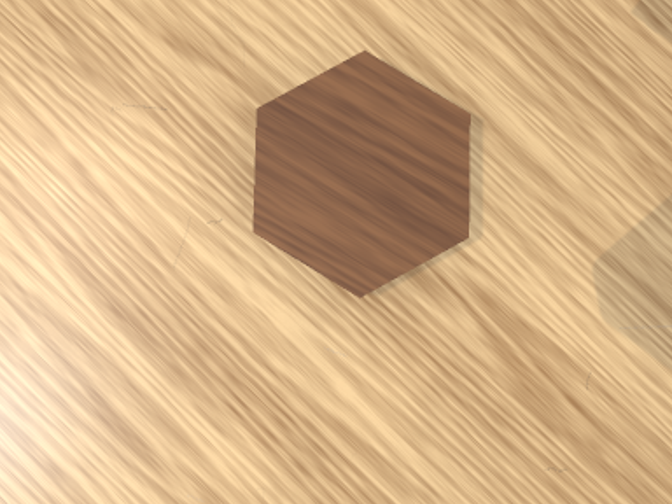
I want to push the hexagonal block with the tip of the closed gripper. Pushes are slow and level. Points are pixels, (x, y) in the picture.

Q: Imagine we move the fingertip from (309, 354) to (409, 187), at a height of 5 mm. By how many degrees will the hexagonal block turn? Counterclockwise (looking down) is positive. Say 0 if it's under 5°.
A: 23

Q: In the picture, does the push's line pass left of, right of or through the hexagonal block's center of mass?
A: Right of it

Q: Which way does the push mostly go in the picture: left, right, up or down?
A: up
